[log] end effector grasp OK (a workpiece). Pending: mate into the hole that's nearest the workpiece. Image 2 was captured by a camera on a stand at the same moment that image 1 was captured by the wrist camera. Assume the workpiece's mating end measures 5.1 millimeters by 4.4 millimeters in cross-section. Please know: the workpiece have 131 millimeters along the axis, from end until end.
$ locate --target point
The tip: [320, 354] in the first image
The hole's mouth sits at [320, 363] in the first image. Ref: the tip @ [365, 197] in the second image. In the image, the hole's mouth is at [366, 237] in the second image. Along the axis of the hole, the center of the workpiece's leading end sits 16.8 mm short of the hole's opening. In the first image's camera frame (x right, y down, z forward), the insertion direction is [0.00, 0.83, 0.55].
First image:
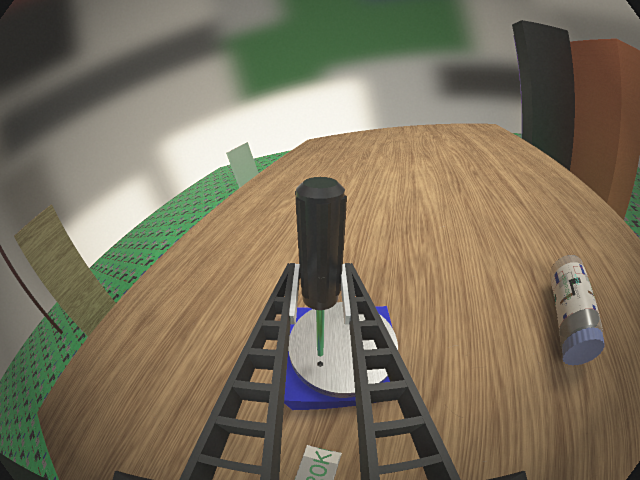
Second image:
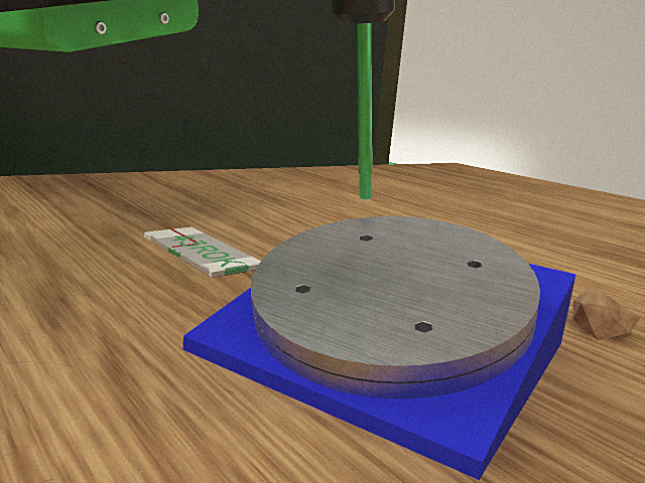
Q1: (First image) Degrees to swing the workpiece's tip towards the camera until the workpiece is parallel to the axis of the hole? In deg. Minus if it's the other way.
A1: 0

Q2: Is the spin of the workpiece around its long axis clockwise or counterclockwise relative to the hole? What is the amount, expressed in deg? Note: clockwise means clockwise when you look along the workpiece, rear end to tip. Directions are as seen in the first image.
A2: Can't tell exactly from this view: probably between 11° clockwise and 17° counterclockwise. A closer look or another angle would help.
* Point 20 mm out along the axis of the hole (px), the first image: [320, 352]
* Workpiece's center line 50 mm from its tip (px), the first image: [320, 313]
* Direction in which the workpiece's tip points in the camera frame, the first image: [0.00, 0.84, 0.55]
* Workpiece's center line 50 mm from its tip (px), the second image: [363, 58]
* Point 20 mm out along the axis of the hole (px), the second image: [365, 189]
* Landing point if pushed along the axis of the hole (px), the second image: [366, 237]
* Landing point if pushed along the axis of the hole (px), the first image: [320, 363]
